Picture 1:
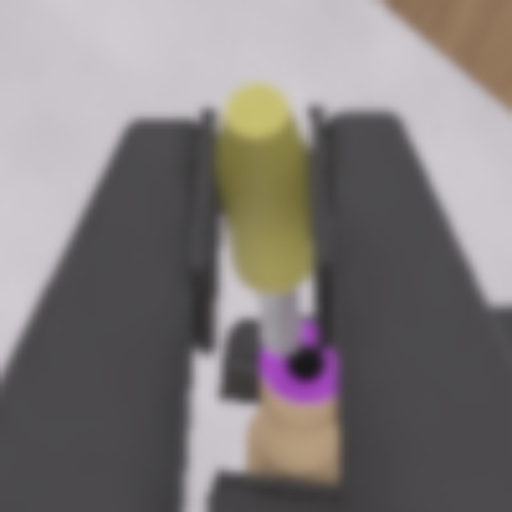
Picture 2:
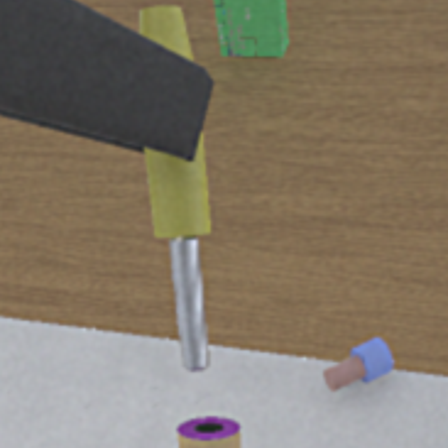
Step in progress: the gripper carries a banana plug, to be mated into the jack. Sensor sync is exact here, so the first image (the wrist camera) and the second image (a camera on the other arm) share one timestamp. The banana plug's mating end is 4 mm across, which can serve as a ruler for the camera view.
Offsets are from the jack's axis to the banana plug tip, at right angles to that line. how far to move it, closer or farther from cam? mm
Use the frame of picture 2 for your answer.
closer, 2.7 mm

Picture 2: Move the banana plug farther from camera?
No

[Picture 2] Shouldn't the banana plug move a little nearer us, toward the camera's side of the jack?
Yes

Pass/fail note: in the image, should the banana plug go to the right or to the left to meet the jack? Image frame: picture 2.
To the right

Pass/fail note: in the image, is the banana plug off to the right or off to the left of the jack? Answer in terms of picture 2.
Off to the left

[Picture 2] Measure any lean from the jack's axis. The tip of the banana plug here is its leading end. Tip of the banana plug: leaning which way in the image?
Right

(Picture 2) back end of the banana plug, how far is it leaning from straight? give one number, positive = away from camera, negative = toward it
+4°

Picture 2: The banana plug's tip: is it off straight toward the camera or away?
Toward, by 4°.
